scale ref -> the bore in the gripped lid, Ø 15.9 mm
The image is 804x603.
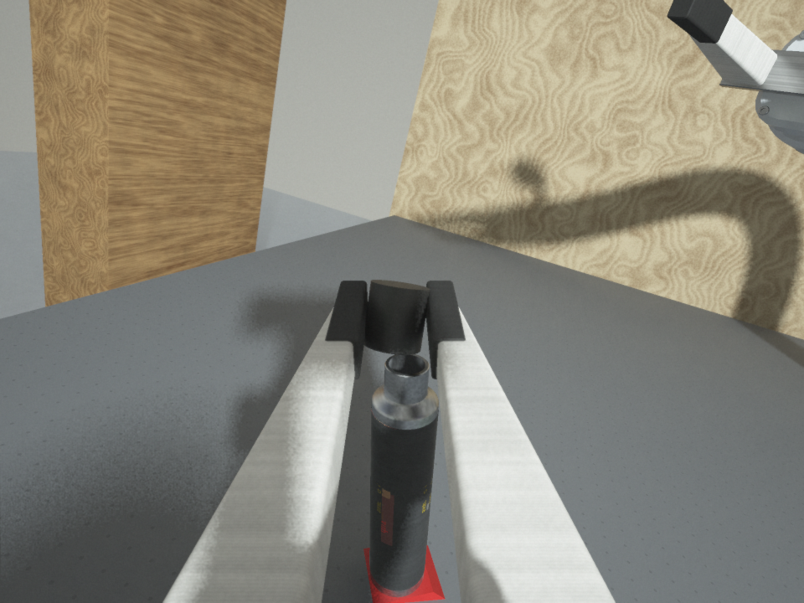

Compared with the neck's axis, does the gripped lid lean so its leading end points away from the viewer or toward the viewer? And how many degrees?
Toward, 15.9°

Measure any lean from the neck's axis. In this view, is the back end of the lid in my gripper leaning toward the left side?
No

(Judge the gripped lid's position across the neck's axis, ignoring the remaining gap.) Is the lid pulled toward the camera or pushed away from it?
pushed

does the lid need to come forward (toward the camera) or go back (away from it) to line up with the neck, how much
forward, 2.2 mm
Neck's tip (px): (407, 363)
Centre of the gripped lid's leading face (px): (391, 346)
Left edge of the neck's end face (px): (384, 363)
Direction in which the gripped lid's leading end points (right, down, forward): [-0.14, 0.98, 0.14]
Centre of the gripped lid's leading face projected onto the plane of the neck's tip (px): (391, 359)
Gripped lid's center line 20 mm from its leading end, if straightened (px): (393, 289)
